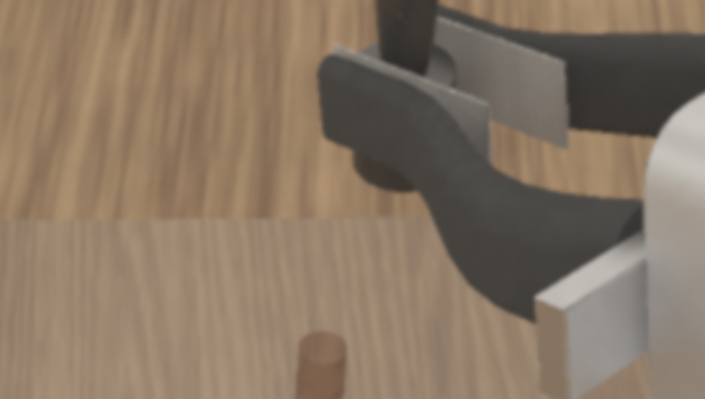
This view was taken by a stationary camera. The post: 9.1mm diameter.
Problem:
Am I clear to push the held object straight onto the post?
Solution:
Not yet. Swing the held object's rear end 3° right and 3° farther from the camera, pivoting on its bottom. Move the held object 11.7 mm left and 6.4 mm closer to the camera. Then slide it straight on.
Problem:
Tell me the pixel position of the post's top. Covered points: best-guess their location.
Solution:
(322, 347)
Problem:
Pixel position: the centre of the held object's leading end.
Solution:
(402, 161)
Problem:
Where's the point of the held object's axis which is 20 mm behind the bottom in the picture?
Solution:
(404, 71)
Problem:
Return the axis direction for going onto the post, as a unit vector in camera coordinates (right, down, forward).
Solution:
[-0.02, 0.83, 0.55]
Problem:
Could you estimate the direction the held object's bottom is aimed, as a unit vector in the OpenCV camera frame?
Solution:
[0.03, 0.81, 0.59]
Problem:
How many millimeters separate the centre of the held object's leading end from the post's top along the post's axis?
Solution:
38.9 mm
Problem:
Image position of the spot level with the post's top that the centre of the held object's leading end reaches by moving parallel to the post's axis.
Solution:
(387, 330)
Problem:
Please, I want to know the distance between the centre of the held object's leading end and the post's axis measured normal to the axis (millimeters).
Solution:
13.3
